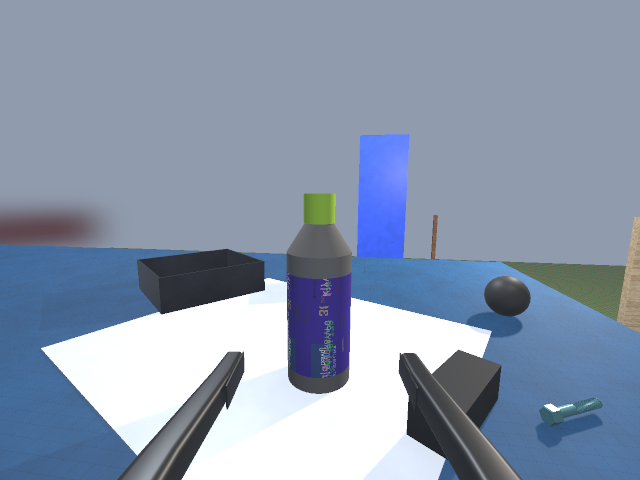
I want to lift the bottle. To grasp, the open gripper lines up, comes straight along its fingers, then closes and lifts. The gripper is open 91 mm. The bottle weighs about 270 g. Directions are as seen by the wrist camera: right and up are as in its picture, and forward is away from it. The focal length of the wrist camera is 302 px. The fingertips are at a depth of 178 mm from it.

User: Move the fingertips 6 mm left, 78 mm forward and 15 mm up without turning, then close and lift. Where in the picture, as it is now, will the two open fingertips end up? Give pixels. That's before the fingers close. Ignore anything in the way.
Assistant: (260, 307) and (368, 307)

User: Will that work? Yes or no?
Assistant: No

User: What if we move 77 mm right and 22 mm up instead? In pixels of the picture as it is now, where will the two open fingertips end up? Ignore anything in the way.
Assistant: (374, 323) and (529, 325)

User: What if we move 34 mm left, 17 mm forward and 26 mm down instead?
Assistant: (198, 391) and (339, 392)
